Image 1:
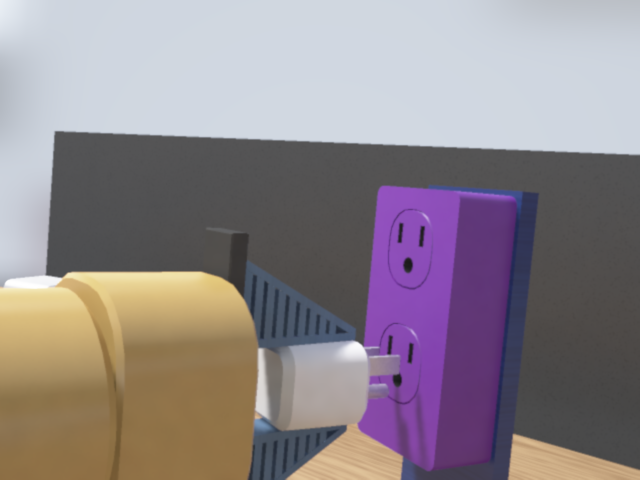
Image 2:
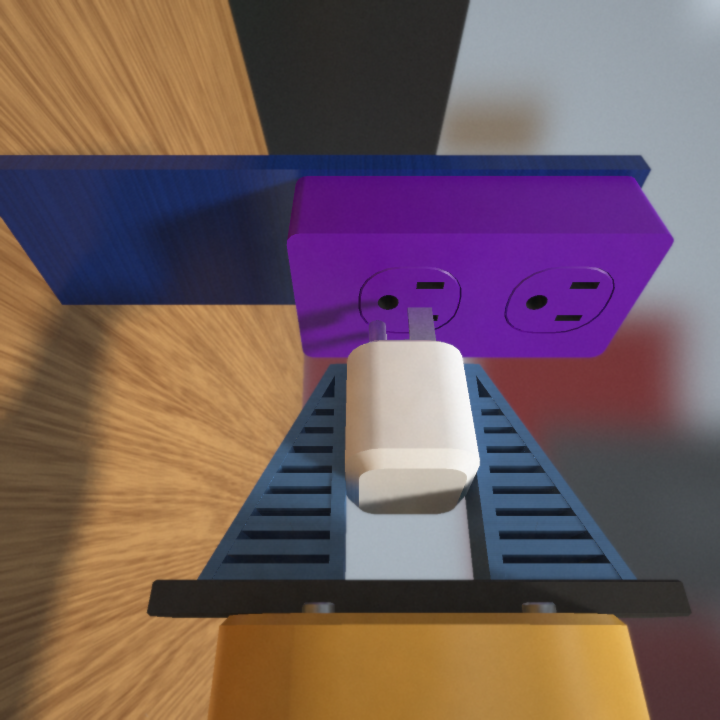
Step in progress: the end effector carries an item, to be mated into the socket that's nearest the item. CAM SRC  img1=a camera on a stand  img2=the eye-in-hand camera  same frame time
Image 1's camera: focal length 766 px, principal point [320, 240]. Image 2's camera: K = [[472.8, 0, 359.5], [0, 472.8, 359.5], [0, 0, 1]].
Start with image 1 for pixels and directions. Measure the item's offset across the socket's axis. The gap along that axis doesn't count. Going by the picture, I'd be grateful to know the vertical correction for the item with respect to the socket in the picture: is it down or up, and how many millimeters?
Up, 4 mm
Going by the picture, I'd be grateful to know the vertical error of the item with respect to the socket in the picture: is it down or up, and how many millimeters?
Down, 4 mm
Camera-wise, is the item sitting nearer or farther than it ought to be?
nearer
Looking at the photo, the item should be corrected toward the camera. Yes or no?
No
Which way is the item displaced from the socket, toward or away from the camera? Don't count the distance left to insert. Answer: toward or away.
toward
